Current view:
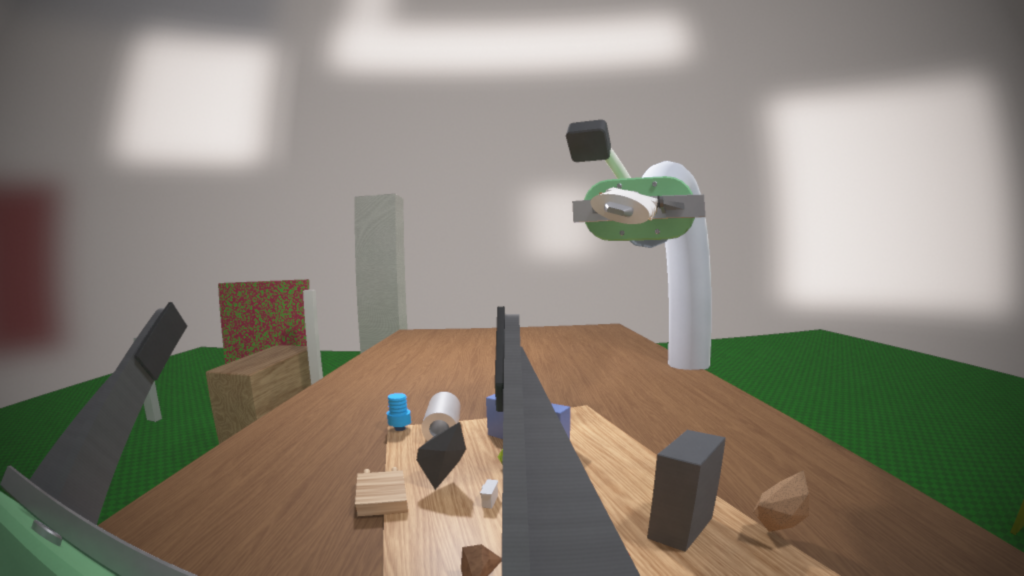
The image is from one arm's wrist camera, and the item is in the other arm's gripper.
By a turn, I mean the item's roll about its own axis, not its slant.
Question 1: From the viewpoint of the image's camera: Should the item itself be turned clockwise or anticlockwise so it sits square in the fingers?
Anticlockwise

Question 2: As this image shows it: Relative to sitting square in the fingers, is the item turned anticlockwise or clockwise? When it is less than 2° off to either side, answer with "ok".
Clockwise

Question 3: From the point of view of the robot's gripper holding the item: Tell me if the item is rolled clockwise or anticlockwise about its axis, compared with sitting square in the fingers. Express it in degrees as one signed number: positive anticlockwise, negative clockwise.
+17

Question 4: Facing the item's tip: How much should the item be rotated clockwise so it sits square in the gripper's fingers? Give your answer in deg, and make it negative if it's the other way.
-17
